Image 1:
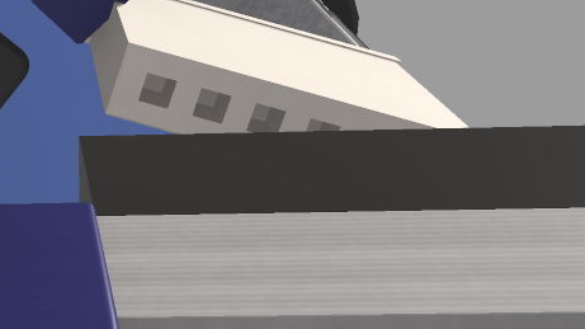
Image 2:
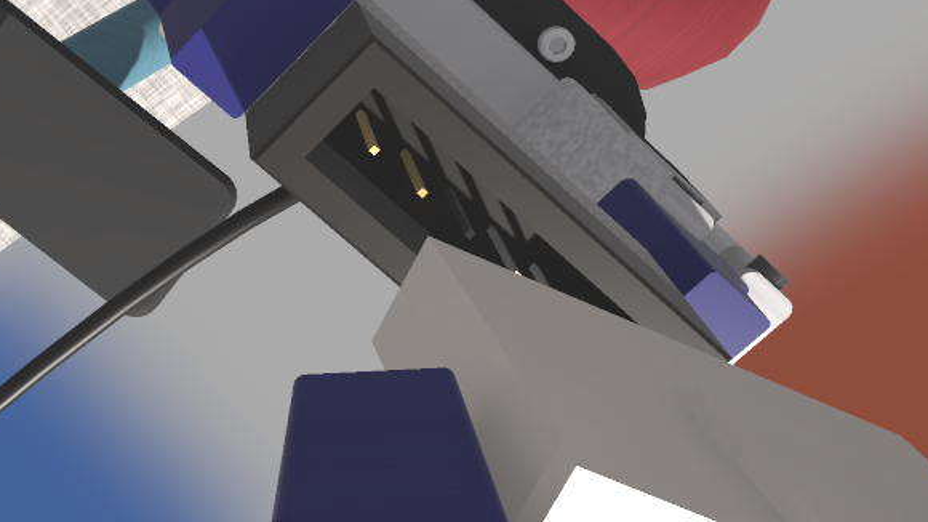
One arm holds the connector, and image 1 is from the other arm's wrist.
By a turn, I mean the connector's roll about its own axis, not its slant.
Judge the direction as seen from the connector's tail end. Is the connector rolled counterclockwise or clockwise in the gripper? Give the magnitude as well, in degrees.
Clockwise, 29 degrees
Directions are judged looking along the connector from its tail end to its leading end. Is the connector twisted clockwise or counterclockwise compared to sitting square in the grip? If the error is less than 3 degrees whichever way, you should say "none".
Clockwise
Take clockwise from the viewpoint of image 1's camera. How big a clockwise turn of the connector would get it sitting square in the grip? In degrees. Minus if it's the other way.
29
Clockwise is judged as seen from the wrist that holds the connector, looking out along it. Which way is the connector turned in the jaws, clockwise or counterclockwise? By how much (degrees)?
Clockwise, 29 degrees
